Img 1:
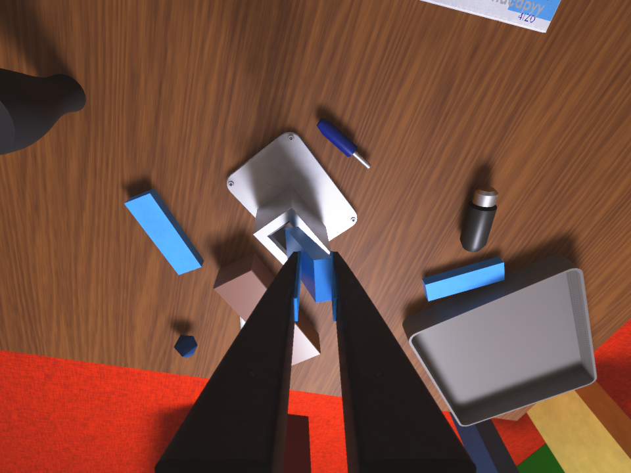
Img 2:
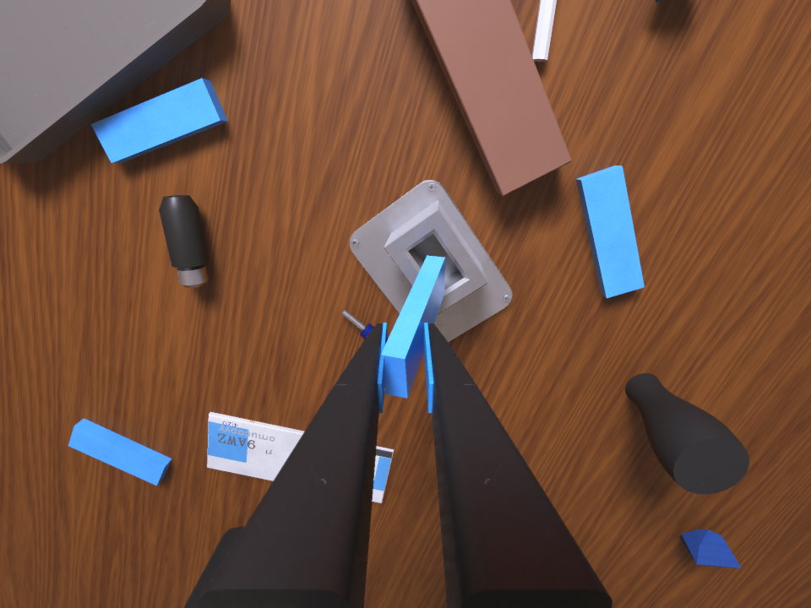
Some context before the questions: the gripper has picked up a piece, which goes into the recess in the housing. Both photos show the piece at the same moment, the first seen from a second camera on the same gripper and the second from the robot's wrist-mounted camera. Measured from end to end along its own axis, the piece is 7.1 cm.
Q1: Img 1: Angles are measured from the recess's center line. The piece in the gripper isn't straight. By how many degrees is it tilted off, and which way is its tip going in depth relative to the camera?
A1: 17°, tip away from the camera
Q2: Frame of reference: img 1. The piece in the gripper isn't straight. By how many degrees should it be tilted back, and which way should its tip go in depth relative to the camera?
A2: 17°, tip toward the camera
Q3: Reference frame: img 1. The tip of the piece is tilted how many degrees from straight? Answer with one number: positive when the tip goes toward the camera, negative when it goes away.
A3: -17°
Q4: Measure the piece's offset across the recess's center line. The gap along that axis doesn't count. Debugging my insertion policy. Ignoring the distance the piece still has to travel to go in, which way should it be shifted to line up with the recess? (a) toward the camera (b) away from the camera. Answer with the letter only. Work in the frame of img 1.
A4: b
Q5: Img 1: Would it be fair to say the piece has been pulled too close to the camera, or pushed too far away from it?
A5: pulled
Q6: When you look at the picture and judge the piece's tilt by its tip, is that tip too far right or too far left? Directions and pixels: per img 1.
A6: The tip is too far left.
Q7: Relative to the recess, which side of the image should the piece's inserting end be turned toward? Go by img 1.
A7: Right
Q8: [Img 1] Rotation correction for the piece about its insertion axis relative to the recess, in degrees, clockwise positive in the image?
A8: -36
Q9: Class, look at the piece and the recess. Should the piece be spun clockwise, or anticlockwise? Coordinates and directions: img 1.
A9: anticlockwise
